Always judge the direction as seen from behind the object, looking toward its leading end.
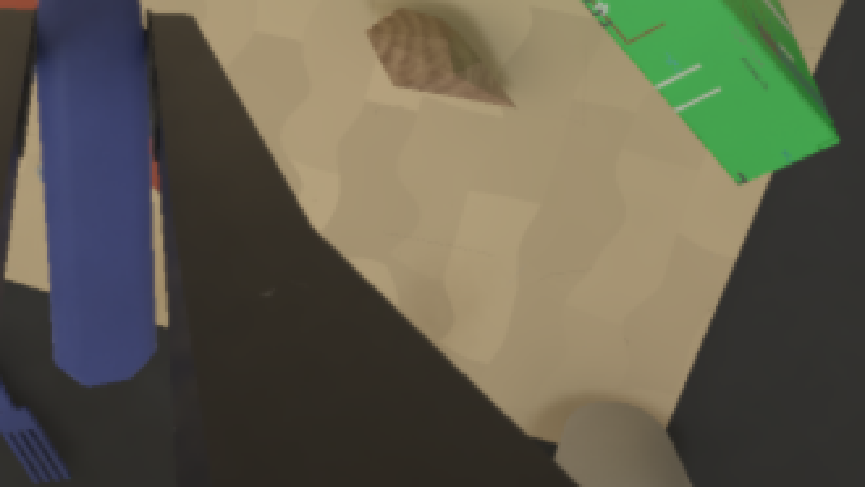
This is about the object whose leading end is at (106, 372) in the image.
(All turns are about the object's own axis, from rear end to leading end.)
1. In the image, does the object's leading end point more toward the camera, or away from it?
away
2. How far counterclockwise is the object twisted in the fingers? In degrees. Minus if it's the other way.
+14
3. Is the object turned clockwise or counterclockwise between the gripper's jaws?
counterclockwise
